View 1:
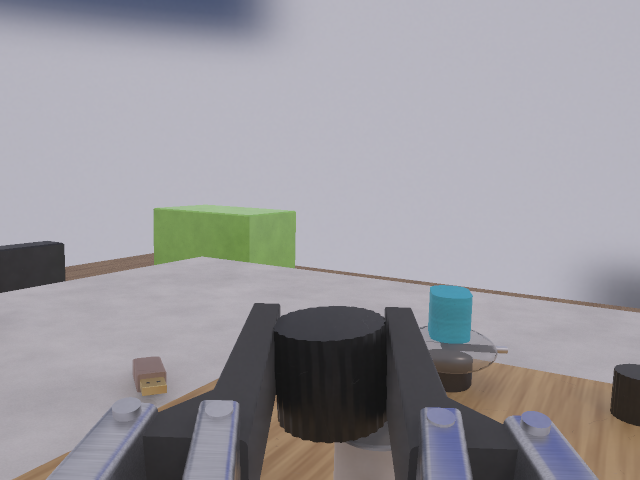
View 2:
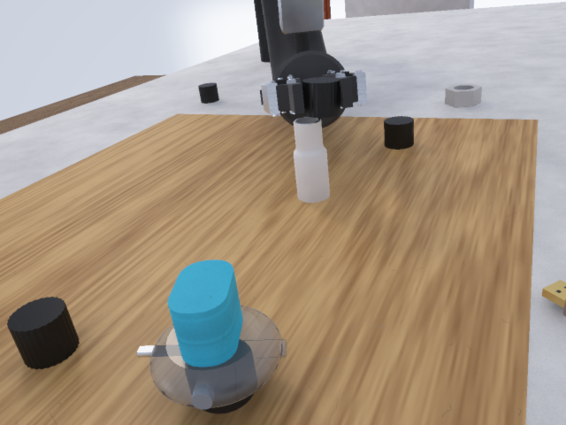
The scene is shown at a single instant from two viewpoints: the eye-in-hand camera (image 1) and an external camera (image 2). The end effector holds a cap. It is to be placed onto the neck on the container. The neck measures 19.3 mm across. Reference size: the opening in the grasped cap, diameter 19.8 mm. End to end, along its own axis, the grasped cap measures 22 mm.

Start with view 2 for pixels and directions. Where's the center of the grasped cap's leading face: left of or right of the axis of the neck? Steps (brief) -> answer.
Bottom at [321, 113], neck at [307, 120]
Gap along the axis ≈ 3.3 mm
Pushed straight on, it lands at [321, 118]
Its miss has a component of 14.7 px right
Scale that way ≈ 1.45 px/mm
Offset = 14.7 / 1.45 = 10.1 mm
=> Right

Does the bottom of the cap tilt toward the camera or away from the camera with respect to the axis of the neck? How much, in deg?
Toward, 3 deg

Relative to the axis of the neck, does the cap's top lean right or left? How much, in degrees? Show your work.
Bottom at [321, 113]
20 mm back along its center line: [321, 83]
If it were straight, that would be at [319, 84]
The difference has a component of 2.0 px right
At about 1.5 px/mm, that's 2.0 / 1.5 = 1.3 mm
Its top leans asin(1.3 / 20) = 4° that way, so its bottom points left
=> Right, 4 deg

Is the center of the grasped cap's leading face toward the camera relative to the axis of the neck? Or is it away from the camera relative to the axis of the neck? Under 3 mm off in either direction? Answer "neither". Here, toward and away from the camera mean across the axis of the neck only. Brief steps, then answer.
View 2: bottom at [321, 113], neck at [307, 120]
View 1: bottom at [333, 414], neck at [376, 429]
Let g be the gap along the axis, d the offset away from view 2's camera, and s the offset to the right in view 2
s ≈ 10.1 mm
In view 2 it looks 3.4 mm out along the axis: 0.96 g + 0.27 d = 3.4
In view 1 it looks 2.5 mm out along the axis: 0.9 g - 0.43 d - 0.01 s = 2.5
Solving: g = 3.3 mm, d = 0.9 mm
=> neither
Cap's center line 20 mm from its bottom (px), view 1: [329, 332]
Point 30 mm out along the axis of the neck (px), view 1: [381, 303]
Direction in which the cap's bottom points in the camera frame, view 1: [0.05, 0.99, 0.17]
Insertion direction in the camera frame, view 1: [-0.02, 0.99, 0.13]
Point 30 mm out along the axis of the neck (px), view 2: [303, 76]
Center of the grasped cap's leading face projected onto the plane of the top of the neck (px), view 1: [332, 428]

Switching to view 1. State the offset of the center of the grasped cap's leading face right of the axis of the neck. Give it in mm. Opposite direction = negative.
-10.2

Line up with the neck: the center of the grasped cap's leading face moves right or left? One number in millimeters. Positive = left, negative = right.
-10.2
